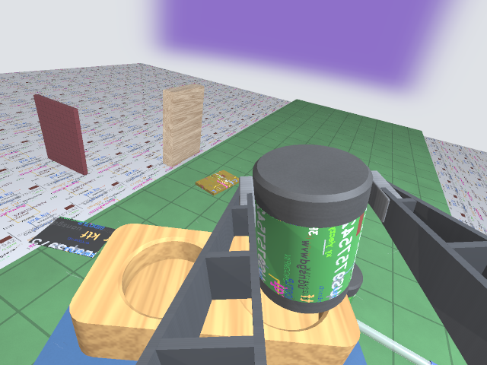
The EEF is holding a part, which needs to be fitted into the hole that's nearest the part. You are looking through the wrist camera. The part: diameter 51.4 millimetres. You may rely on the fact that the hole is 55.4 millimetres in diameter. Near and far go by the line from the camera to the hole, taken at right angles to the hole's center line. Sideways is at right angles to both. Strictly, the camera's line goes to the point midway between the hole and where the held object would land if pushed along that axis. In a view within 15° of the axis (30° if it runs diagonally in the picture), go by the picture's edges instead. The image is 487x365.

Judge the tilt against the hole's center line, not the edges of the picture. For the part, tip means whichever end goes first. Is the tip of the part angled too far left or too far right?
Too far right

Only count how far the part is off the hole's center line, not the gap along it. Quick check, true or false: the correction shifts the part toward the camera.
False

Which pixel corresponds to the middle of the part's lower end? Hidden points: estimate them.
(300, 273)

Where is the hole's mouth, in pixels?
(281, 283)

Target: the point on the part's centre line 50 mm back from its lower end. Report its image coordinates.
(307, 201)

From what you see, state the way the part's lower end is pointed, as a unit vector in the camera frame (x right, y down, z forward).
[0.05, 0.87, 0.50]

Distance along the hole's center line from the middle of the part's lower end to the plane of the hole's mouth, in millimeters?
14.8 mm

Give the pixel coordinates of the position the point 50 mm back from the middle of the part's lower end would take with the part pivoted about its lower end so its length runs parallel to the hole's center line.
(327, 202)

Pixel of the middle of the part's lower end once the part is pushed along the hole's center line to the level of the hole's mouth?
(294, 290)

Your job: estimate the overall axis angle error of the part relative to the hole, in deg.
11°
